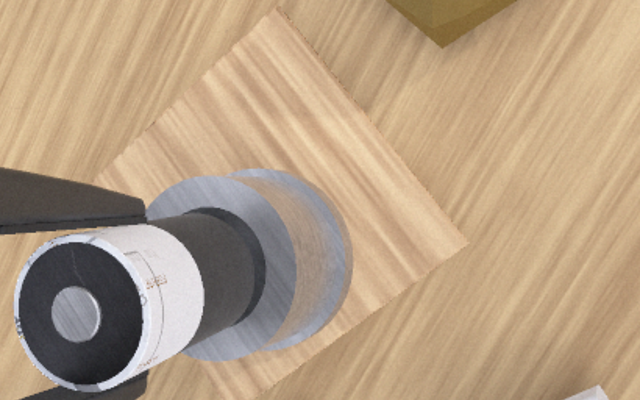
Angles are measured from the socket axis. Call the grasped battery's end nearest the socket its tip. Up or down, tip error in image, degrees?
Up 3.0°

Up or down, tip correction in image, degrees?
Down 3.0°

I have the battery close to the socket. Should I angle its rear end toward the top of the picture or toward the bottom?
Top

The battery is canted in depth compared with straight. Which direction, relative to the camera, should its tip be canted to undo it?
Toward the camera

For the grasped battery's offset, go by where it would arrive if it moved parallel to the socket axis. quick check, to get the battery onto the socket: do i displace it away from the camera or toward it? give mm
toward the camera, 1.2 mm

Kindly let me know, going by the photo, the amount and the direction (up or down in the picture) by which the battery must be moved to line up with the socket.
Up, 0.7 mm

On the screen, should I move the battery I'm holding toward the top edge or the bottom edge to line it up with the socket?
top
